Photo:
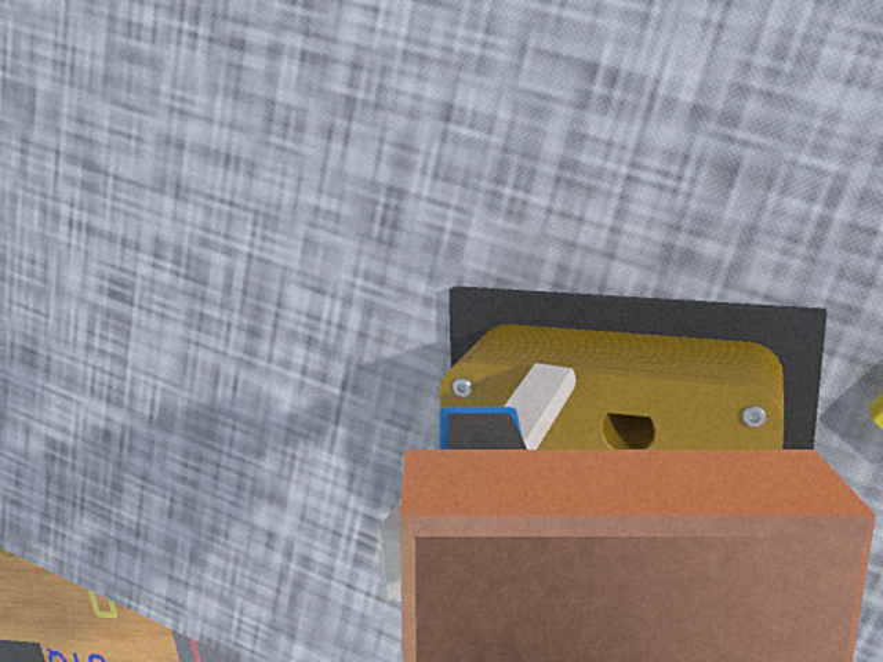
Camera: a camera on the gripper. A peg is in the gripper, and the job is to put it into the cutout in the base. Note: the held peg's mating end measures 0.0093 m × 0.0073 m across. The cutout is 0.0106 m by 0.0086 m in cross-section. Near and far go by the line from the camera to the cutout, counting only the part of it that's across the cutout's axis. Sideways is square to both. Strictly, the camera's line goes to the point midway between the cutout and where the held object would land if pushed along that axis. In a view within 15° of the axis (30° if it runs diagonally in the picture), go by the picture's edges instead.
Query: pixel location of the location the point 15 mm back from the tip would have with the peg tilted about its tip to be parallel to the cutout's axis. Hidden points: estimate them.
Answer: [535, 403]

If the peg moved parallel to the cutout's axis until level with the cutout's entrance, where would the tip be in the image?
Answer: [556, 373]

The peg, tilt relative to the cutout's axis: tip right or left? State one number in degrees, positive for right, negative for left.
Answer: 1.0

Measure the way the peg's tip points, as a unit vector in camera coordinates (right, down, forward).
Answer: [0.40, -0.40, 0.82]

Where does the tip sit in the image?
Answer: [553, 377]

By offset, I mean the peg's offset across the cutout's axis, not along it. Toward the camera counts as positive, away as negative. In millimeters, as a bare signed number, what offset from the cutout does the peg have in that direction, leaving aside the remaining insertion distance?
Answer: 3.9

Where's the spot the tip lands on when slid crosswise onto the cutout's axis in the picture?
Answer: [625, 435]

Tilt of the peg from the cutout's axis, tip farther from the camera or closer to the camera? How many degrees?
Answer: Closer, 9.0 deg

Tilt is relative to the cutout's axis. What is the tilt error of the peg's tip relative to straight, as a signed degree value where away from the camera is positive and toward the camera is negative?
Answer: -9.0°

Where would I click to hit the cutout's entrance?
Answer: [627, 430]

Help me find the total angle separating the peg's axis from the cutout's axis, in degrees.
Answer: 9.0 deg
